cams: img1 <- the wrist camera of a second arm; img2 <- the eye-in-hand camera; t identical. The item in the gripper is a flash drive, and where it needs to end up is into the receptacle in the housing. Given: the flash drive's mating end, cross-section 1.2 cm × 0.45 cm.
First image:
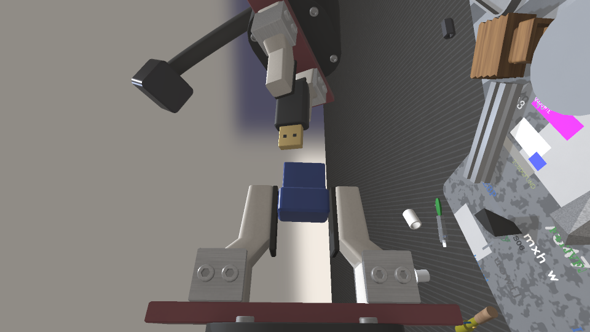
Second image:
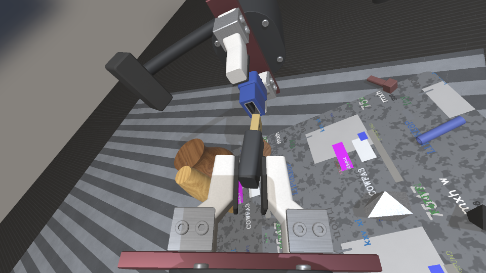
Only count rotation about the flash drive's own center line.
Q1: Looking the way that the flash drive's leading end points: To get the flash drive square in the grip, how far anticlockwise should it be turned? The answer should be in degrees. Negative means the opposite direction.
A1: -10.9

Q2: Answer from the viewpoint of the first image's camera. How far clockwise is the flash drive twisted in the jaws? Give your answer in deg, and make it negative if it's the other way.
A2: 10.9
